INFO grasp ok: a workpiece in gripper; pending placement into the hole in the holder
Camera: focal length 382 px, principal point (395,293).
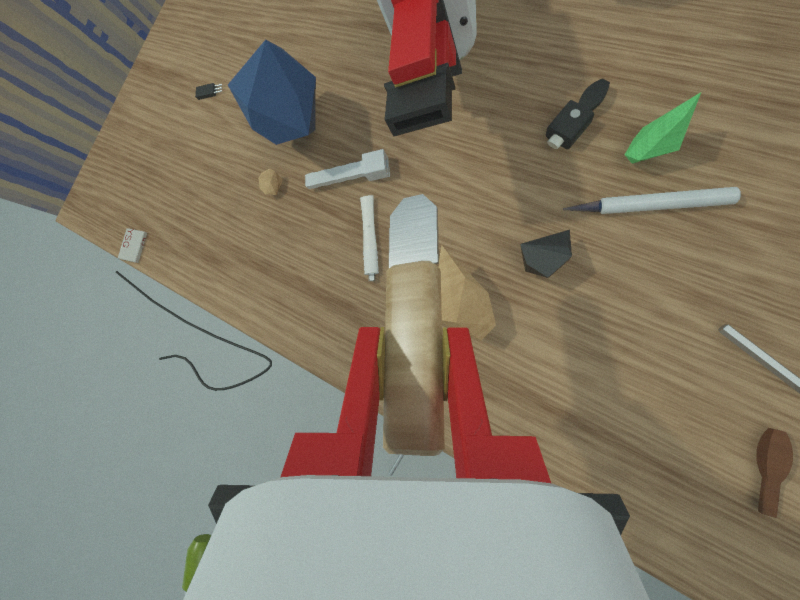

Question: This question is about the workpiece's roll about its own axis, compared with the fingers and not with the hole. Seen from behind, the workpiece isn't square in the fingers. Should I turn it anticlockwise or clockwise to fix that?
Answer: clockwise
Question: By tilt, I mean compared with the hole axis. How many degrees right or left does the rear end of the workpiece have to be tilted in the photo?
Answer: 3° left.
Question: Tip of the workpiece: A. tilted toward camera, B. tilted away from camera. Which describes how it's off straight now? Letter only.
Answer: A
